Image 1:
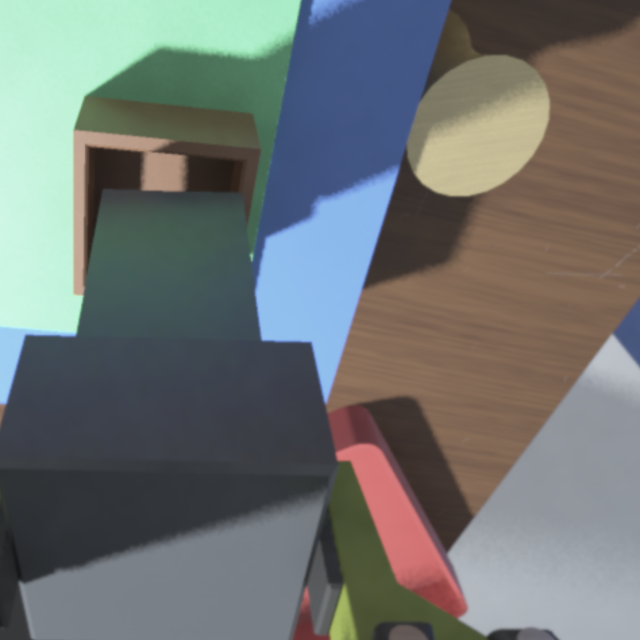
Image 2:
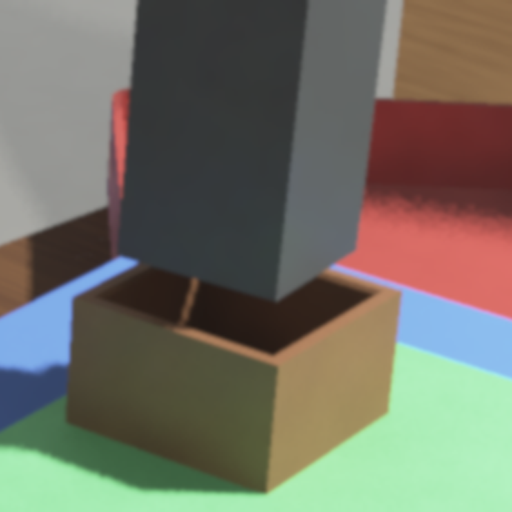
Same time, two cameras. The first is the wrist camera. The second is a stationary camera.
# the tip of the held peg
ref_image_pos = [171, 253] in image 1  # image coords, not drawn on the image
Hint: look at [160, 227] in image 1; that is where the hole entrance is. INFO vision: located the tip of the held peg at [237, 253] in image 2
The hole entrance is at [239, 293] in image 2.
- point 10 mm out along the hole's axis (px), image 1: [159, 247]
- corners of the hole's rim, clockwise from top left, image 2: [99, 296], [210, 238], [376, 291], [271, 353]
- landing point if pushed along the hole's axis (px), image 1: [171, 242]

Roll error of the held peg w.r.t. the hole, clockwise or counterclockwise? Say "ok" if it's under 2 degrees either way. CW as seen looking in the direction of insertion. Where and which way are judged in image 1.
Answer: counterclockwise

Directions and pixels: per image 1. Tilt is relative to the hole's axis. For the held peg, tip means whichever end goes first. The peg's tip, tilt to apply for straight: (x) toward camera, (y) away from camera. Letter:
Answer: y
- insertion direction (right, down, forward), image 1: [0.01, -0.66, 0.75]
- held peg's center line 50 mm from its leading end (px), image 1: [167, 393]
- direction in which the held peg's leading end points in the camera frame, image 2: [-0.08, 0.89, 0.45]

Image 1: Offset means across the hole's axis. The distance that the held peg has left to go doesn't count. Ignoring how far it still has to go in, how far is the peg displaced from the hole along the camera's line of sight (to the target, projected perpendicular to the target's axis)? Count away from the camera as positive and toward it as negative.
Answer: +4 mm

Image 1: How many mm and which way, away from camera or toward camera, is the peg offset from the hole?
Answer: 4 mm away from the camera.
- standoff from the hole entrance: 0.006 m
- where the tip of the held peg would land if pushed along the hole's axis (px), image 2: [235, 282]

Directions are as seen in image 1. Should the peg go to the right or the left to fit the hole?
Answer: It should go to the left.
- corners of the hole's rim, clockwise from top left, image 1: [88, 147], [243, 162], [221, 296], [86, 284]
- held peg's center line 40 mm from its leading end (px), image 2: [261, 25]
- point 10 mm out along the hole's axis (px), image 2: [244, 239]
